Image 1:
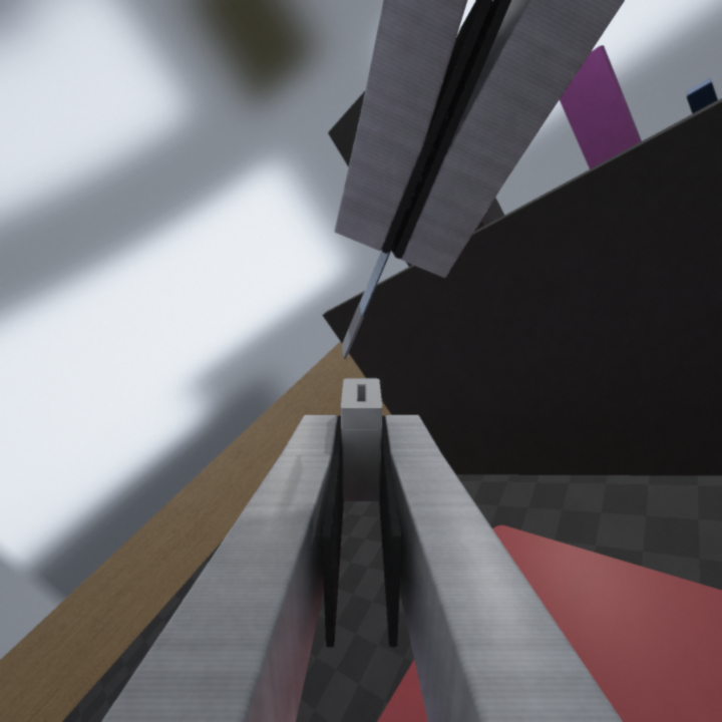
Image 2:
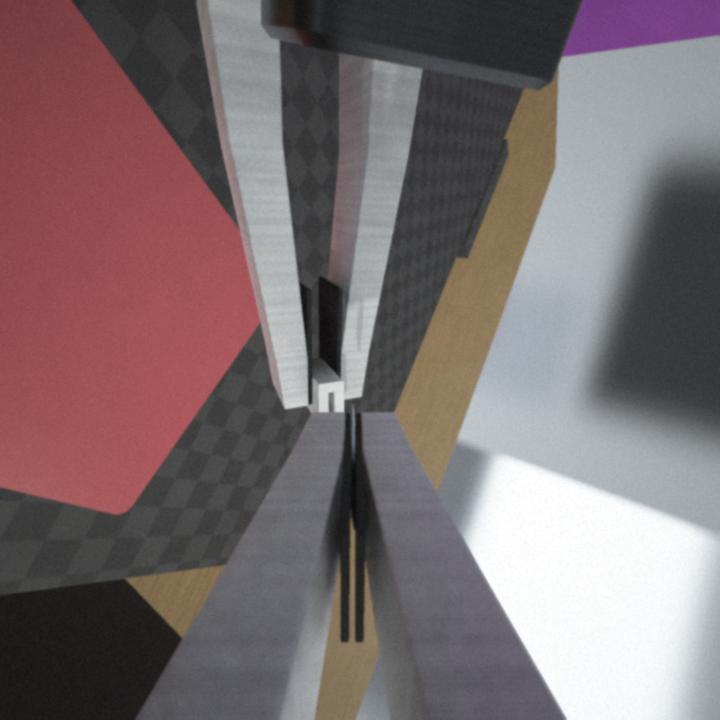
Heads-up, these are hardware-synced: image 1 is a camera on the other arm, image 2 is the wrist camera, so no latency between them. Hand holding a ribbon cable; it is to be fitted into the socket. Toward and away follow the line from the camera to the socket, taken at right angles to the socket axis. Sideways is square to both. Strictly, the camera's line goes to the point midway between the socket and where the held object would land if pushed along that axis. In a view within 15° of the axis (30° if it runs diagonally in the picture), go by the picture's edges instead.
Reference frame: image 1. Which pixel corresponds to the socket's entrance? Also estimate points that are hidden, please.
(361, 392)
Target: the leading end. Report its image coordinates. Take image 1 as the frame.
(343, 351)
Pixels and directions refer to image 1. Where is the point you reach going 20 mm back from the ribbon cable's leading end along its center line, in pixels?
(380, 264)
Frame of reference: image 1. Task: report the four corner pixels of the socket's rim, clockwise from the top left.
(357, 384), (365, 384), (365, 400), (357, 400)
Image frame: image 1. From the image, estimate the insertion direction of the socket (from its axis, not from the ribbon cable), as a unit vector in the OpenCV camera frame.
[0.00, 0.93, 0.36]
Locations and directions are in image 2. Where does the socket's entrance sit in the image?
(331, 404)
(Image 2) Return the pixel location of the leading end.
(353, 414)
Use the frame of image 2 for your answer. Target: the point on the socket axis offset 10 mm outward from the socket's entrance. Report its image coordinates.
(342, 417)
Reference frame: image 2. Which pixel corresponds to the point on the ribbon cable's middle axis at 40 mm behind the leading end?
(352, 491)
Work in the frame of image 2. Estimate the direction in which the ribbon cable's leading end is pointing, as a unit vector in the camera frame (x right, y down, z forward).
[-0.01, -0.26, 0.97]
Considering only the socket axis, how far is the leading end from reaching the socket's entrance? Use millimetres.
9.8 mm
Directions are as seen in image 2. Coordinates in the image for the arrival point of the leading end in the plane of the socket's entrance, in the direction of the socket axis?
(342, 401)
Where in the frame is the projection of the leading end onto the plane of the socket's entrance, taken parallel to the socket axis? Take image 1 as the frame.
(344, 392)
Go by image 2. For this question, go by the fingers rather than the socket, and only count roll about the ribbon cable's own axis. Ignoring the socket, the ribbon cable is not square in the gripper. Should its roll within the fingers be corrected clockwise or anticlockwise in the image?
Clockwise
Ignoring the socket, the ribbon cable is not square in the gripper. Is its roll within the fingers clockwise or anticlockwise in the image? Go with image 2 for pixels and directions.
Anticlockwise
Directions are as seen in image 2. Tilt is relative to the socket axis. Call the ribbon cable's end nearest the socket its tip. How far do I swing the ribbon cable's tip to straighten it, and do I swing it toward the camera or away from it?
16°, toward the camera
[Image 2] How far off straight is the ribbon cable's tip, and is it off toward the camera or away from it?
16°, away from the camera
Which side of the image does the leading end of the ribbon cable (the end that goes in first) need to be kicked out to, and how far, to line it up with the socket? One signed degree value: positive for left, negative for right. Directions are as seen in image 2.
15°
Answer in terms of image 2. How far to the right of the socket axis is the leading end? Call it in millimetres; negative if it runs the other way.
3.3
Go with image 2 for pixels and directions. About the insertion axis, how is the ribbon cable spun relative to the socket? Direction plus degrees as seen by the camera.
CCW 6°
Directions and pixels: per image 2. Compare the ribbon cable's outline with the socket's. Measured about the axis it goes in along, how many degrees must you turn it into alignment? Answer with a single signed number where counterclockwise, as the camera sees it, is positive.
-6 degrees
